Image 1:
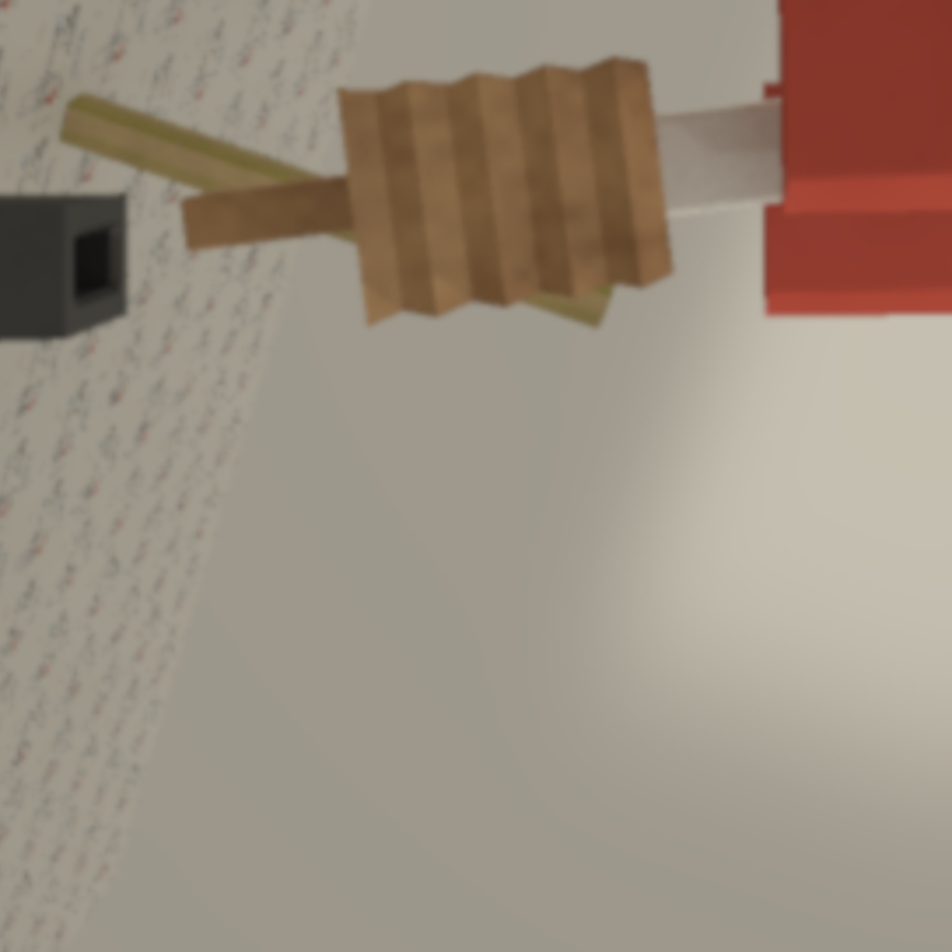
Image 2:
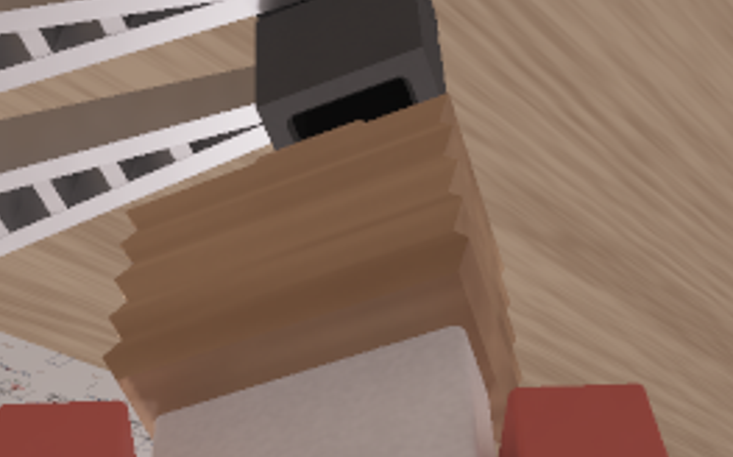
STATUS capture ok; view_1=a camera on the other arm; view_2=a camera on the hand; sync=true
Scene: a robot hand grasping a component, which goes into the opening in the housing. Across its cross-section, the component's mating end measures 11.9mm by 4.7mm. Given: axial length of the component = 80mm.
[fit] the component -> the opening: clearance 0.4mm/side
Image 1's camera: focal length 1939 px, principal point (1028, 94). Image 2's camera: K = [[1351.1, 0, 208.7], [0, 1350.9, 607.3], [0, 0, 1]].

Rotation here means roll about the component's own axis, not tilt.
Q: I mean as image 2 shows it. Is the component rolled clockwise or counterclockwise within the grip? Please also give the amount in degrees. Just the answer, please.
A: Counterclockwise, 20 deg
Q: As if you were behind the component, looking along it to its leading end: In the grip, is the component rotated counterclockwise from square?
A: Yes
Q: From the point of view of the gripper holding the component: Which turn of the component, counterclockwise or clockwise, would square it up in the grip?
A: Clockwise
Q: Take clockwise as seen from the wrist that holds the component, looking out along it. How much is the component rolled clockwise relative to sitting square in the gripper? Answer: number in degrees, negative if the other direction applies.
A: -20
